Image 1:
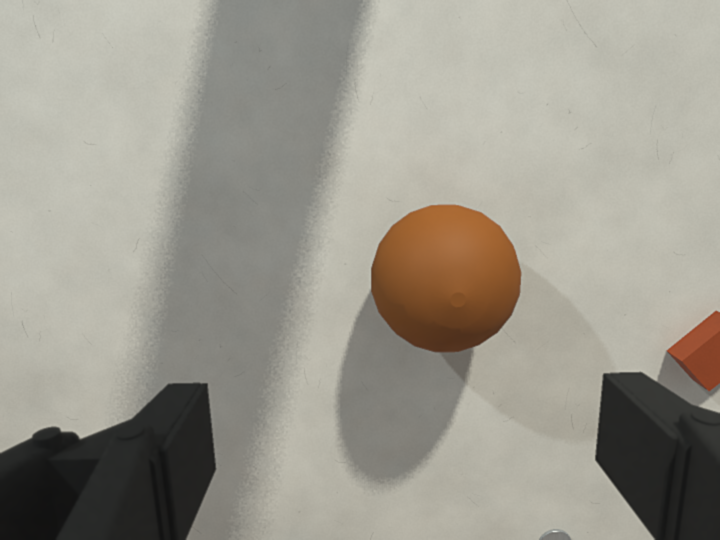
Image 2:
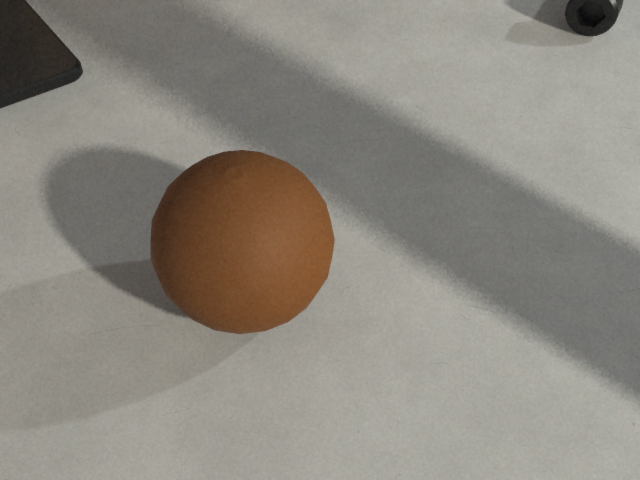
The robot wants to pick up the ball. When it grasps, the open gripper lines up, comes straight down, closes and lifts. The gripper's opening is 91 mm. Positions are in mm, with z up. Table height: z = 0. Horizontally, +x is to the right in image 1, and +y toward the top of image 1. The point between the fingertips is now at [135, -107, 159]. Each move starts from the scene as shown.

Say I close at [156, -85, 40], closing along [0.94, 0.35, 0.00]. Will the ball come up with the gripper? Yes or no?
Yes

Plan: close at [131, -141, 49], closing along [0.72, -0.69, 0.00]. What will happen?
The fingers miss it, and close on air.

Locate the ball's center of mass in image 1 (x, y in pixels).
[444, 278]

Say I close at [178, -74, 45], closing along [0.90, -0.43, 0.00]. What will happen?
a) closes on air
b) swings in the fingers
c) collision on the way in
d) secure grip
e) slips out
e

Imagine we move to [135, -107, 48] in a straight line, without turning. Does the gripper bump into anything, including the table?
Yes

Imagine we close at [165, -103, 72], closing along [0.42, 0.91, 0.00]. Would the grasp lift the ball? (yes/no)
no

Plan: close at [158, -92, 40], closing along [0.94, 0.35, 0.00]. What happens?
It's held firmly, and lifts cleanly.

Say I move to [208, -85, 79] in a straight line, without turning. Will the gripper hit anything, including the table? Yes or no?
No
